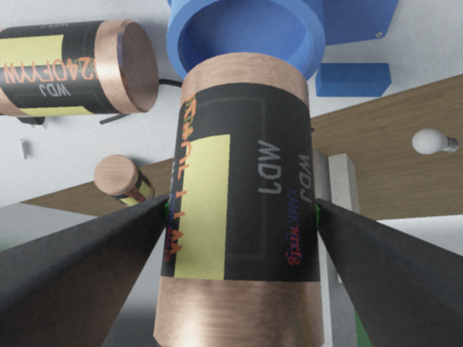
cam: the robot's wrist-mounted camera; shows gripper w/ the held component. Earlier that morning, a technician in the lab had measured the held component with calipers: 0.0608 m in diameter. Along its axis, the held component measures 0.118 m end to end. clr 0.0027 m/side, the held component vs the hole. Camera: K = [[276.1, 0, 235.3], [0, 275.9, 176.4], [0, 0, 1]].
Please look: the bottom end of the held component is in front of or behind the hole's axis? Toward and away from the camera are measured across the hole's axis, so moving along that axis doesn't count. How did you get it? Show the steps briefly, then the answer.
Leading end at (244, 95), hole at (245, 58)
Gap along the axis ≈ 24.2 mm
Pushed straight in, it lands at (245, 55)
Its miss has a component of 2.9 px toward the viewer
Scale that way ≈ 1.4 px/mm
Offset = 2.9 / 1.4 = 2.1 mm
Answer: in front
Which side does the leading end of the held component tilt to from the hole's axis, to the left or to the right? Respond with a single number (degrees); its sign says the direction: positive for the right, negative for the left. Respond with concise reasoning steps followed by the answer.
Leading end at (244, 95)
50 mm back along its center line: (242, 193)
If it were straight, that would be at (242, 193)
The difference has a component of 0.0 px to the right
At about 2.31 px/mm, that's 0.0 / 2.31 = 0.0 mm
Its back end leans asin(0.0 / 50) = 0° that way
Answer: 0
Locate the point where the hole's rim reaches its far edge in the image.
(244, 96)
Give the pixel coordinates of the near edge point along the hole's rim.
(246, 0)
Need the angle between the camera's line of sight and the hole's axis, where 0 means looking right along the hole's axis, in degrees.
48°
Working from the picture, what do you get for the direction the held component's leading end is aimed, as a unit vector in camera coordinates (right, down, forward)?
[0.03, -0.95, 0.32]
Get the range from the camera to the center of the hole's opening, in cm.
15.9 cm
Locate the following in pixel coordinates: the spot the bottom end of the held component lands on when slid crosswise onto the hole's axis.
(244, 98)
